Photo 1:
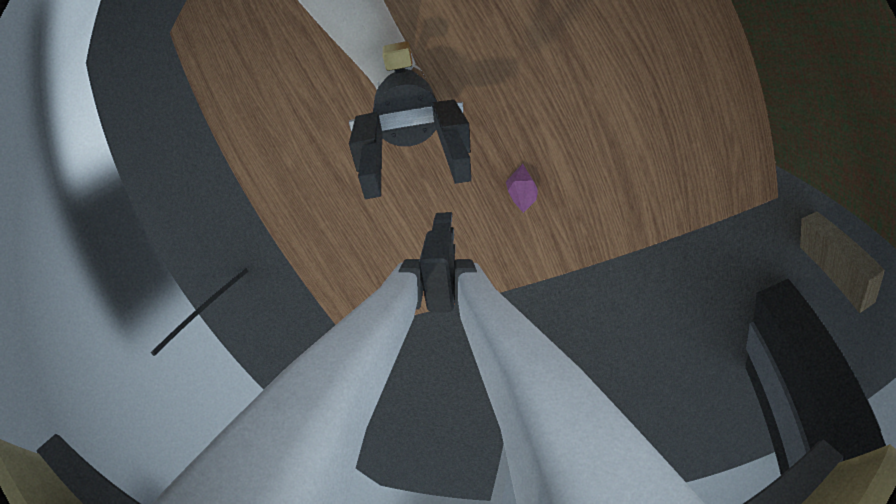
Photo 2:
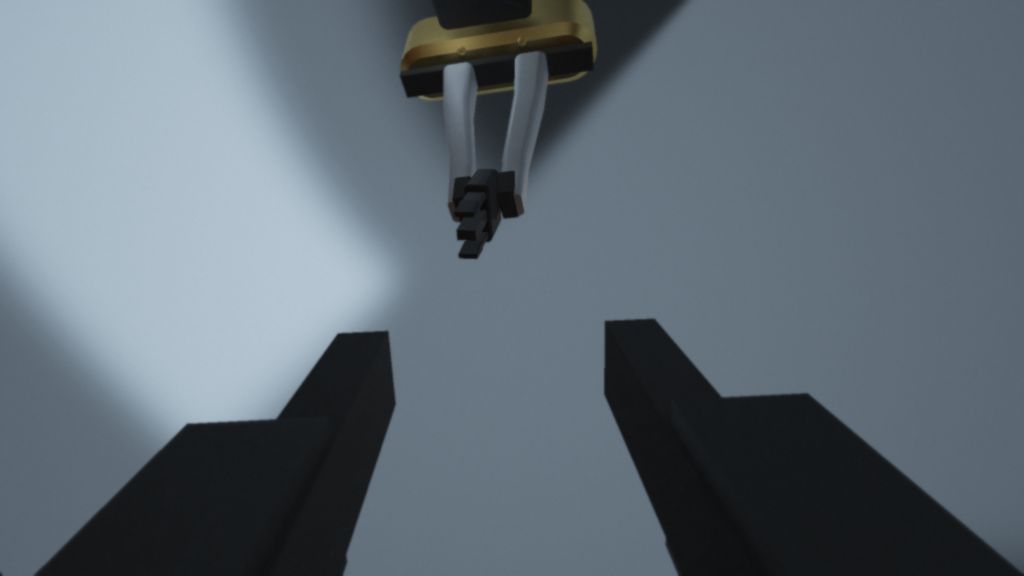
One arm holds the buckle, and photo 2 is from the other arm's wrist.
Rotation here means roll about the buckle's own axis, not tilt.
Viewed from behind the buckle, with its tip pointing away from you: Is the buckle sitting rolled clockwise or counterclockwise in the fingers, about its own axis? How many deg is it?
counterclockwise, 6°

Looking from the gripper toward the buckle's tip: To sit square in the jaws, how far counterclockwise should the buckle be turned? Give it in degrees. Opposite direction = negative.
-6

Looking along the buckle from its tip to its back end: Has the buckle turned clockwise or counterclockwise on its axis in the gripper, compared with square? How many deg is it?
clockwise, 6°
